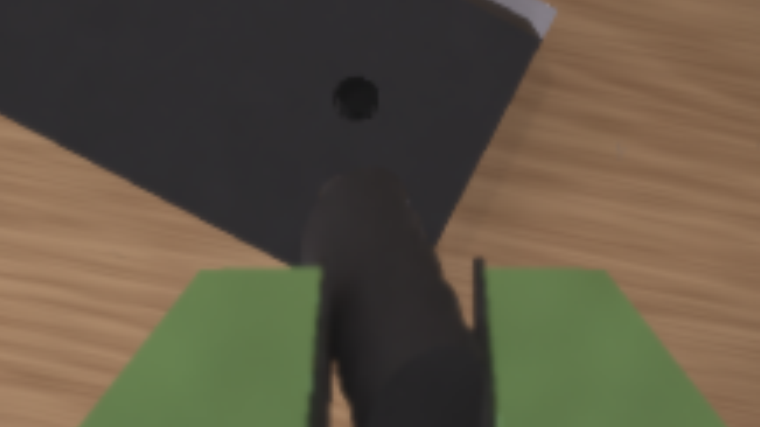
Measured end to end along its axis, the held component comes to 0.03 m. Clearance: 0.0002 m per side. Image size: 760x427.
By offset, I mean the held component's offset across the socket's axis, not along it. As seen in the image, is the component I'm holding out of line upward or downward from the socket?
downward
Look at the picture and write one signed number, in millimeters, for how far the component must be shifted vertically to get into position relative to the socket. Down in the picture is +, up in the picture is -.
-2 mm
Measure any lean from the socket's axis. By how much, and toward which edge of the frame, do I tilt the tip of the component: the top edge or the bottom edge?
11° toward the bottom edge
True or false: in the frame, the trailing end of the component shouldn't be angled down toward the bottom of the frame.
True
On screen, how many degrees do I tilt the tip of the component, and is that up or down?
11°, down
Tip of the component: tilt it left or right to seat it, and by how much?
Right by 11°
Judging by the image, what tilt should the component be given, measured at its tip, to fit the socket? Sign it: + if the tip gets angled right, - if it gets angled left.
11°
